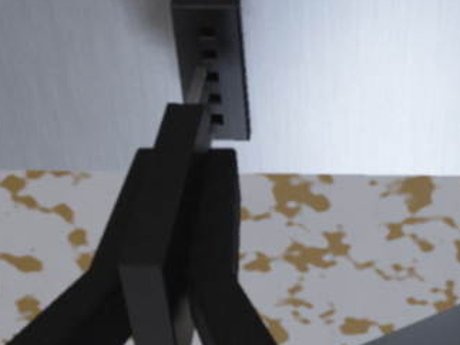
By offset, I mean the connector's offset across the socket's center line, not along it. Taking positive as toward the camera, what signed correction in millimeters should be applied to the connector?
+6 mm
